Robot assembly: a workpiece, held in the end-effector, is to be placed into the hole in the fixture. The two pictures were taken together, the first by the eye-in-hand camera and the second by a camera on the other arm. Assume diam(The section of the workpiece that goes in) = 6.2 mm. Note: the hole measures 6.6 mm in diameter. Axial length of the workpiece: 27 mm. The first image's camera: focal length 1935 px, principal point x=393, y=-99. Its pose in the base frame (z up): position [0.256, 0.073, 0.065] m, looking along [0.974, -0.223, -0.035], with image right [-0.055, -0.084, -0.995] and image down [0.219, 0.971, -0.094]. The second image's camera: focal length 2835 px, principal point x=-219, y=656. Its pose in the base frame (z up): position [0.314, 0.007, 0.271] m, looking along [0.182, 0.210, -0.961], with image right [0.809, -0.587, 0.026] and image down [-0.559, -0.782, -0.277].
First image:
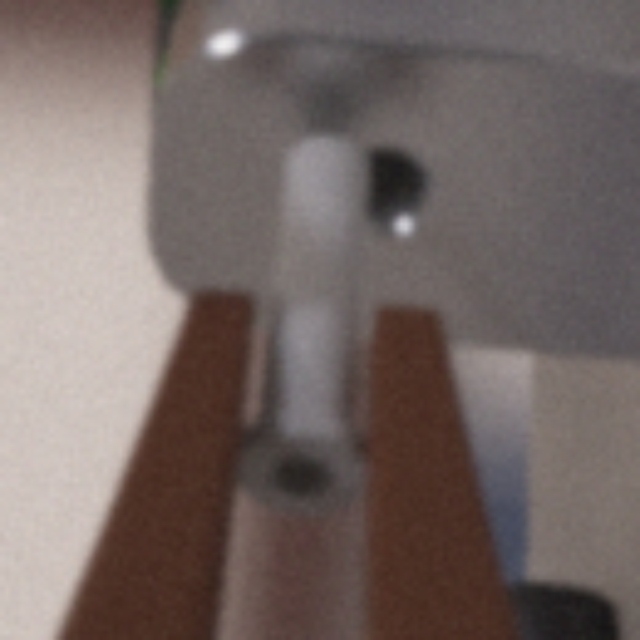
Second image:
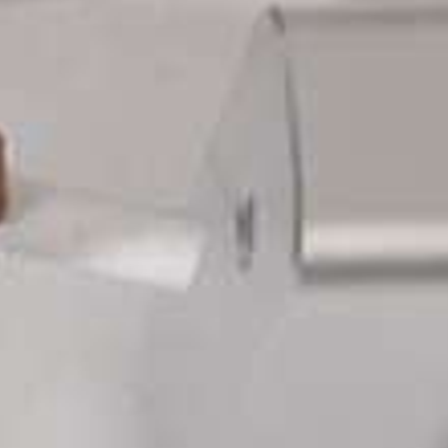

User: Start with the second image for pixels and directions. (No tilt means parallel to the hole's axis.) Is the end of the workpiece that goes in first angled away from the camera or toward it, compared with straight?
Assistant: toward
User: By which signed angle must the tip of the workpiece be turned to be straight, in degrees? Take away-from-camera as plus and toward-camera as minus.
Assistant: +6°
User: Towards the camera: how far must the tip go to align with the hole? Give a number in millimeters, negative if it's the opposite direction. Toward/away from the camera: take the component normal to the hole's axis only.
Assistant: -6.3
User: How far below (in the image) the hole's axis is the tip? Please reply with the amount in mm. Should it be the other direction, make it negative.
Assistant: 2.3
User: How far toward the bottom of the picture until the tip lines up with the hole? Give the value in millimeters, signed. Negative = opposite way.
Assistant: -2.3
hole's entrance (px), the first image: x=386, y=191
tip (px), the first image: x=328, y=166
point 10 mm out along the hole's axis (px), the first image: x=385, y=260
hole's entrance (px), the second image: x=245, y=225
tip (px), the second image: x=194, y=255
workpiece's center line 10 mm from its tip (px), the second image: x=73, y=227
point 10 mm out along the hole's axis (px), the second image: x=124, y=228
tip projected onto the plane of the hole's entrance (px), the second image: x=260, y=254
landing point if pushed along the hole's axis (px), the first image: x=330, y=132
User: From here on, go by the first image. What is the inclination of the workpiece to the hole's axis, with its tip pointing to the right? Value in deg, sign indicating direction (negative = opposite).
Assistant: 1
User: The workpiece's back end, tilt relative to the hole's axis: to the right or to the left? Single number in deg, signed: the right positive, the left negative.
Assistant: -1
